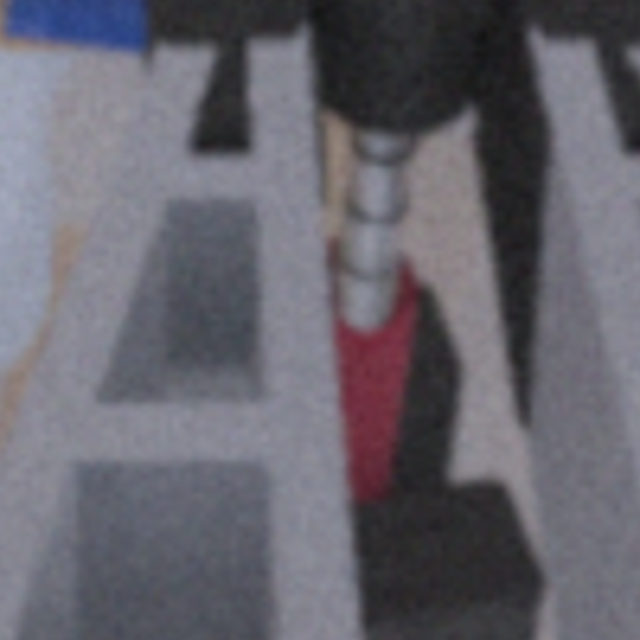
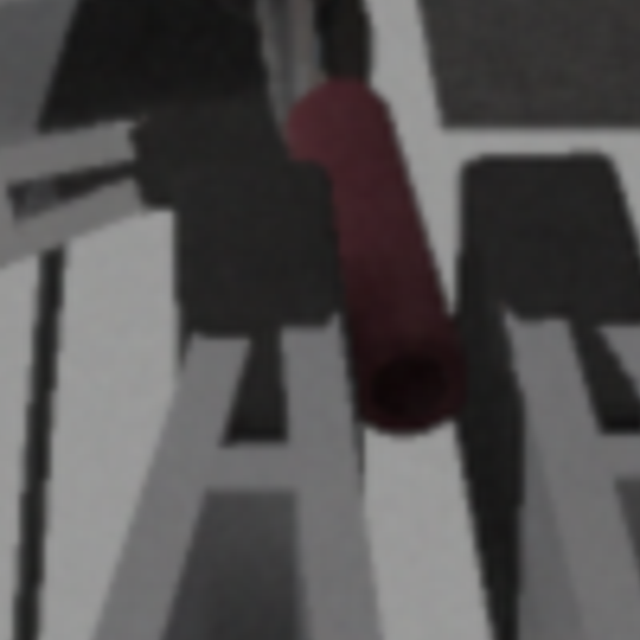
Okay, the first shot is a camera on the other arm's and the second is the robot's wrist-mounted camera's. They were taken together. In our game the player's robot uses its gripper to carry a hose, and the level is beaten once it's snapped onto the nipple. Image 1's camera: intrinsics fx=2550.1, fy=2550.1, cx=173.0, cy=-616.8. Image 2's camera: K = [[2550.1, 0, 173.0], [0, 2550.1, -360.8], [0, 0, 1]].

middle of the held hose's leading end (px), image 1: [362, 278]
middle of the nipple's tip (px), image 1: [363, 306]
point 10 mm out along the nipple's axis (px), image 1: [352, 402]
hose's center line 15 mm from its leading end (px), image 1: [344, 411]
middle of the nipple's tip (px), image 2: [305, 130]
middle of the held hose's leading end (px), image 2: [339, 123]
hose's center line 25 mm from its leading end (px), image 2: [401, 357]
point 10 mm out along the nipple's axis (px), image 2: [320, 217]
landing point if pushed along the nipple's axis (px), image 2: [338, 121]
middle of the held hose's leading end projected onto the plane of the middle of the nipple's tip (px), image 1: [362, 275]
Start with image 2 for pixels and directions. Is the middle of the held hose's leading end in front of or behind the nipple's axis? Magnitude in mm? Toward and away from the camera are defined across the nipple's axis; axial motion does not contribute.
0 mm
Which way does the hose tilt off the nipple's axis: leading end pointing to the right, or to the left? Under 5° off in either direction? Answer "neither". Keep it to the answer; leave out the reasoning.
neither
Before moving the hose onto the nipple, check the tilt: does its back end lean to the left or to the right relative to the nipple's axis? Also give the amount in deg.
right, 2°
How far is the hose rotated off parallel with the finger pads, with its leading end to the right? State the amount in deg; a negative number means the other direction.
-4
